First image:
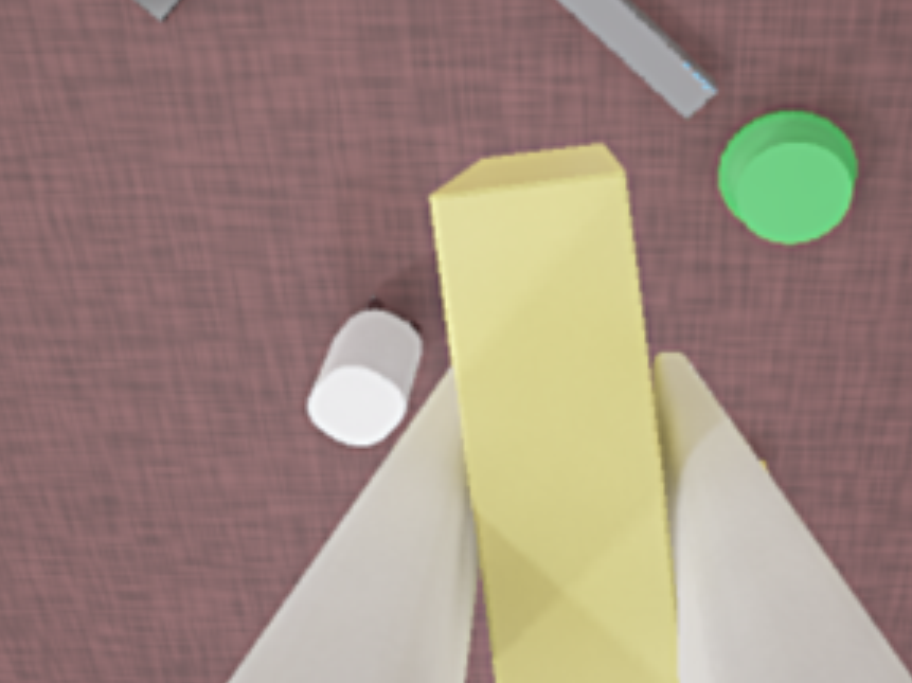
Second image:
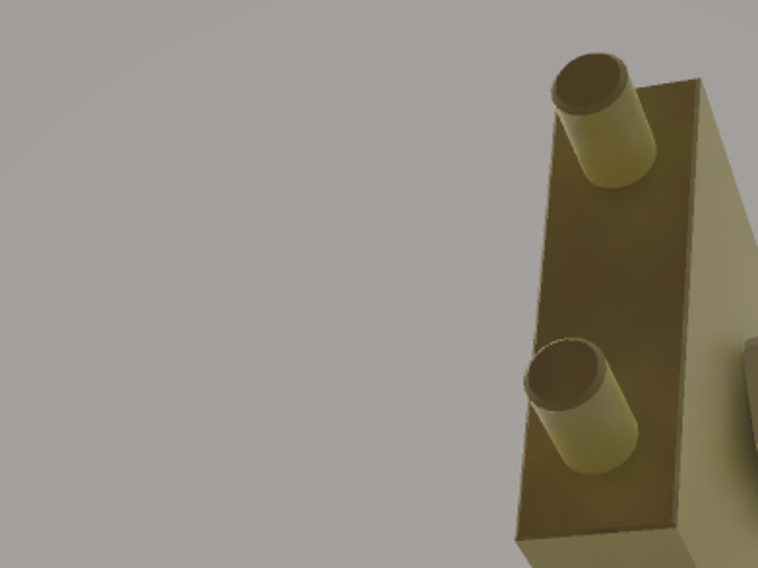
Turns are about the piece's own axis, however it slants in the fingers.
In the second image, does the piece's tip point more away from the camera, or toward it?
Toward

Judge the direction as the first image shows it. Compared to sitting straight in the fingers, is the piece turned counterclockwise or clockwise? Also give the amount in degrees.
Counterclockwise, 7°

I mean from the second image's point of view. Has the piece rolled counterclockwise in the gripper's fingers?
No

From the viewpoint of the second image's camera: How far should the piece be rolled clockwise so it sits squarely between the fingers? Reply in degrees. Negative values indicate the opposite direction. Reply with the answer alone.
-7

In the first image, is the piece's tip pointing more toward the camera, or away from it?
Away

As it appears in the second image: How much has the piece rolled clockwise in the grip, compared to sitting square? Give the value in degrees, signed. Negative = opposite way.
+7
